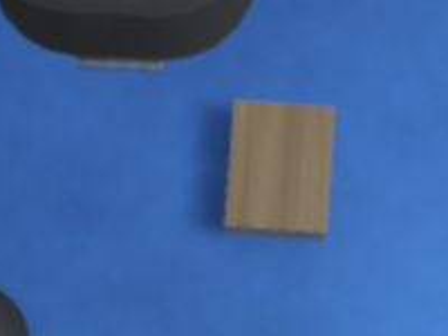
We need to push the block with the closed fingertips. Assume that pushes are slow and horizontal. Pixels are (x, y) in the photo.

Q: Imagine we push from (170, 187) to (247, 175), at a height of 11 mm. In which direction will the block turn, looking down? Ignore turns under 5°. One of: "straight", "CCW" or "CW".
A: straight

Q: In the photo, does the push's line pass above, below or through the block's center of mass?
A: Through it

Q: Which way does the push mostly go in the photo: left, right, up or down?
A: right
